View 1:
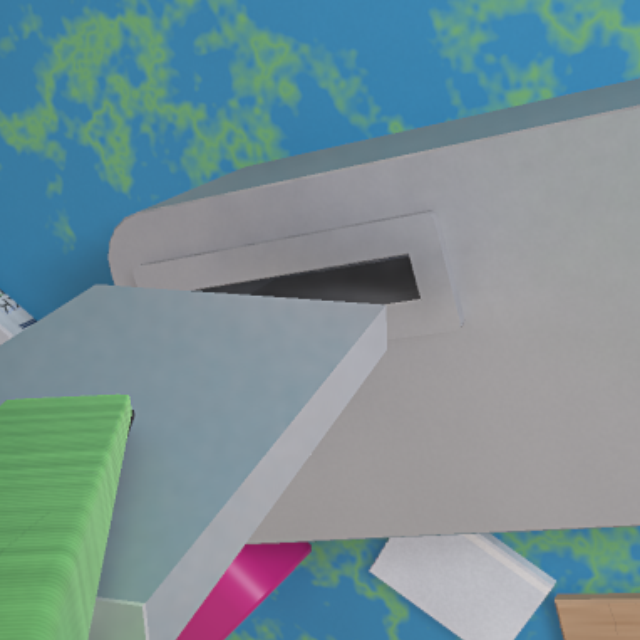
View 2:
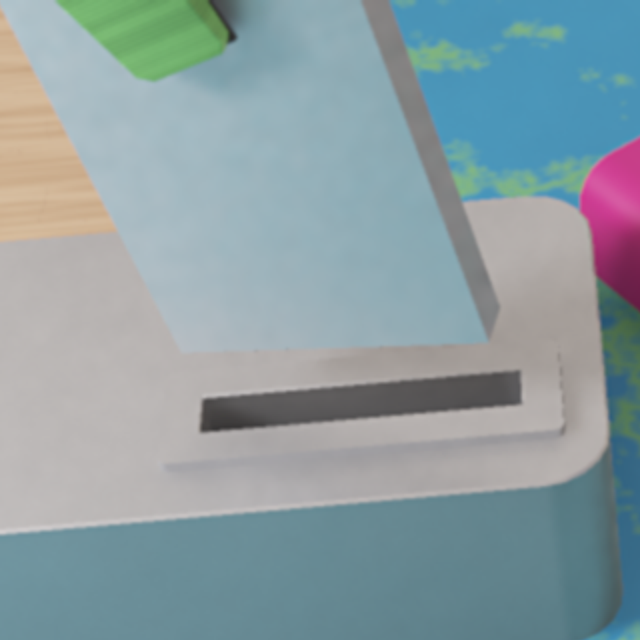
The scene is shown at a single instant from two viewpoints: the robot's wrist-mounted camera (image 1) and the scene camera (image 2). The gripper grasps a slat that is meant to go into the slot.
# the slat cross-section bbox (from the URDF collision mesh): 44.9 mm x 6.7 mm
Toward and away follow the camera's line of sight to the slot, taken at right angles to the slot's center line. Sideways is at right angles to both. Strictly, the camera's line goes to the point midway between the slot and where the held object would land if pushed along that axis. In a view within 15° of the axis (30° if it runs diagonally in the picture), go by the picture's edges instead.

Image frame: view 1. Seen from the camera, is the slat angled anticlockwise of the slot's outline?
No
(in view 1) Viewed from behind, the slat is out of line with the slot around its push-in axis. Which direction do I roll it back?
Counterclockwise
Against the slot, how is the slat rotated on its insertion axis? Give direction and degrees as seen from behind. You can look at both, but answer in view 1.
Clockwise 15°
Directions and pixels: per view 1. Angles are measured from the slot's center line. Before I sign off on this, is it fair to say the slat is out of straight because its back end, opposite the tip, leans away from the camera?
No
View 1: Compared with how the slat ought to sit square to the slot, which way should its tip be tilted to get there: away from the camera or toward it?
Toward it
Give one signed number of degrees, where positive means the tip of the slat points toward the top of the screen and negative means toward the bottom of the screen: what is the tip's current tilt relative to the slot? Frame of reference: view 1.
5
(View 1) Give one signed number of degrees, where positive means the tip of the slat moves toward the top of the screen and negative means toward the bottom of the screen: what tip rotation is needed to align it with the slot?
-5
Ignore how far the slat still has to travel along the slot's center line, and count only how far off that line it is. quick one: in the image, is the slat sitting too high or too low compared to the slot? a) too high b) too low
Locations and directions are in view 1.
a
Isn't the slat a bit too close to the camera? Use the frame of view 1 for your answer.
Yes
